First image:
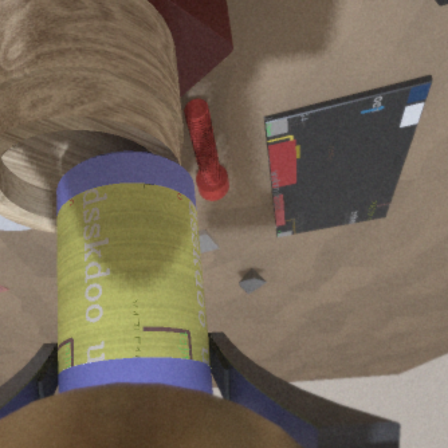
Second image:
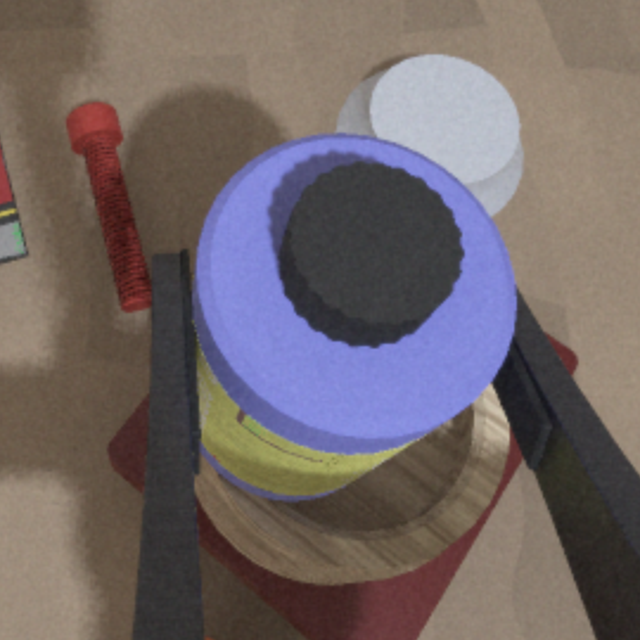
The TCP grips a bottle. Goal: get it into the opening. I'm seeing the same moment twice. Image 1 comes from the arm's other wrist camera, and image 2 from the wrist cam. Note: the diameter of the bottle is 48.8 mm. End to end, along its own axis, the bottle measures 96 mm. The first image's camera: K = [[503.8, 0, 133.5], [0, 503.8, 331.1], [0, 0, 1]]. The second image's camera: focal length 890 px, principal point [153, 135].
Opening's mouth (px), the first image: [79, 187]
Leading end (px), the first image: [125, 189]
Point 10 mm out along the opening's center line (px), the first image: [80, 212]
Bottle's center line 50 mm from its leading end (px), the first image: [132, 323]
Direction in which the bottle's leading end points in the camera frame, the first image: [-0.05, -0.96, 0.27]
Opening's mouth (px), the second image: [352, 396]
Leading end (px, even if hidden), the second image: [283, 390]
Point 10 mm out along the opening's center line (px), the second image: [360, 387]
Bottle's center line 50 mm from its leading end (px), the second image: [319, 330]
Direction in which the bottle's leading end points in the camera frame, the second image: [-0.01, 0.47, 0.88]
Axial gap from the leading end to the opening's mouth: 1 mm
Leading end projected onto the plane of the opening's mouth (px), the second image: [282, 391]
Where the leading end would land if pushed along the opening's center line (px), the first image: [125, 186]

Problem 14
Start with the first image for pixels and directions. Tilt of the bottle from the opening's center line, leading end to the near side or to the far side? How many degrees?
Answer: 0°

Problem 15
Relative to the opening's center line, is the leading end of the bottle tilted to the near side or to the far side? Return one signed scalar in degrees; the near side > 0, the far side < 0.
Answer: 0

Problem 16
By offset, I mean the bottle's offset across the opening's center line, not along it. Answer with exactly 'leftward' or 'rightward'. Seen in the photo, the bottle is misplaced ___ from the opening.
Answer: rightward
